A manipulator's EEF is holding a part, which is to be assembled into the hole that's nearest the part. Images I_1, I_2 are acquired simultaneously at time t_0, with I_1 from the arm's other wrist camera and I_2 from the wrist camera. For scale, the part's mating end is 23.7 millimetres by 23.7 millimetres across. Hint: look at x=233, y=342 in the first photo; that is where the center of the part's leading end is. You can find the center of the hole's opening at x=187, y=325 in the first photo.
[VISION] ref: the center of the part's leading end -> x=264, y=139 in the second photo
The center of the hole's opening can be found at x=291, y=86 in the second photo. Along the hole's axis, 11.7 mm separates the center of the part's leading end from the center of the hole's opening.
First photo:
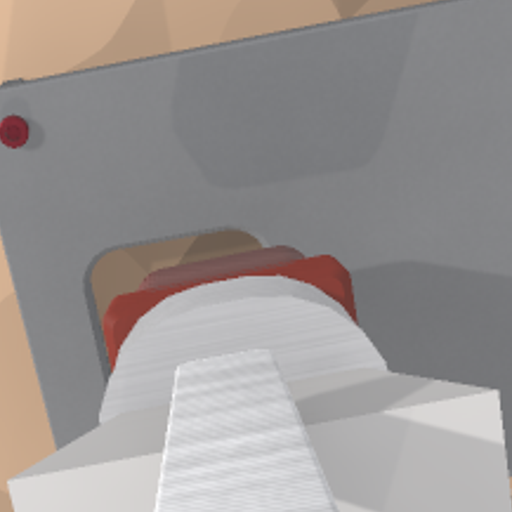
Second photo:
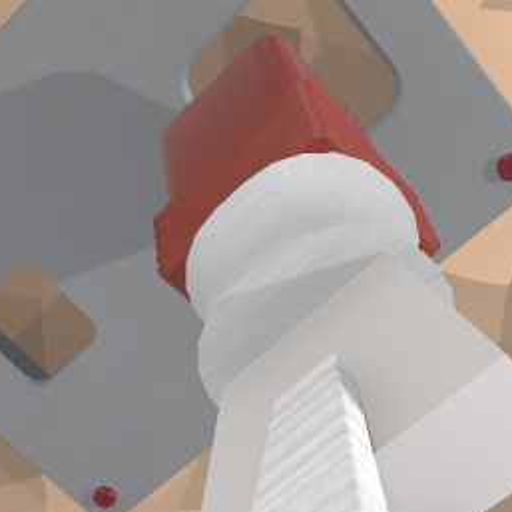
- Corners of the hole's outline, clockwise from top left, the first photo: x=83, y=258, x=262, y=226, x=285, y=388, x=118, y=415
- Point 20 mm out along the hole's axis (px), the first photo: x=190, y=385
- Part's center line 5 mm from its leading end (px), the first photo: x=234, y=349
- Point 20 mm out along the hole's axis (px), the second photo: x=290, y=113
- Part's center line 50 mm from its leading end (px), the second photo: x=323, y=331
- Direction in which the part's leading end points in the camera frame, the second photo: [-0.15, -0.67, 0.73]
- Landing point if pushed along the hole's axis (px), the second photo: x=266, y=121
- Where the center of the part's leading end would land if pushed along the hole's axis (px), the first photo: x=229, y=309

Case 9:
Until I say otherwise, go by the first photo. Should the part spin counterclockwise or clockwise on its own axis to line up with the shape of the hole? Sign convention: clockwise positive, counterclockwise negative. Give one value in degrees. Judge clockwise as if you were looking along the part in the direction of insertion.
1

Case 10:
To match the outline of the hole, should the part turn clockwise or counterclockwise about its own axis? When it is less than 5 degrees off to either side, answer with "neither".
neither

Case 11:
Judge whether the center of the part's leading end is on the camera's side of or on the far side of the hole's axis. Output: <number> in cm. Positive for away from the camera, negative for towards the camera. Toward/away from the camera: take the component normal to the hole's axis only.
-0.2

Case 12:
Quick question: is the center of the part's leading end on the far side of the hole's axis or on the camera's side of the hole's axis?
Camera's side

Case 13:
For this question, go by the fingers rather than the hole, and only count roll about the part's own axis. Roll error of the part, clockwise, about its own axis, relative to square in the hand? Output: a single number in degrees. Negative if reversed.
0

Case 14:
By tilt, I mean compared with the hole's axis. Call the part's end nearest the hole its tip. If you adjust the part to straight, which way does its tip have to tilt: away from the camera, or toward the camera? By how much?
Toward the camera, 15 degrees

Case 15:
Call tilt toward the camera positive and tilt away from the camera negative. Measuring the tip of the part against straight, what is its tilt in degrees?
-15°
